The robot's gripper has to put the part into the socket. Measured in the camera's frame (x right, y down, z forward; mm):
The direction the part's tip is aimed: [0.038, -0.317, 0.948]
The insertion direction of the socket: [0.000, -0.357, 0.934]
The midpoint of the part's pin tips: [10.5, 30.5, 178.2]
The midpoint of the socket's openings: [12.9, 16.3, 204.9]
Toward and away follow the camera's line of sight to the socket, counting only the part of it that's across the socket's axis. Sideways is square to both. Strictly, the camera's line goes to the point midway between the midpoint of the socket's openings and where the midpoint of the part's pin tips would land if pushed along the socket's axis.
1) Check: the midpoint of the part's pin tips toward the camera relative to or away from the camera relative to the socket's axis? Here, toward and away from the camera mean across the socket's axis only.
Away

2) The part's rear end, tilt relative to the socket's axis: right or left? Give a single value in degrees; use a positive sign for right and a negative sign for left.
-2

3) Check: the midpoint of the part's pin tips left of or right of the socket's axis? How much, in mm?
Left, 2.9 mm

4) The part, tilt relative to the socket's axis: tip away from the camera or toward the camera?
Away
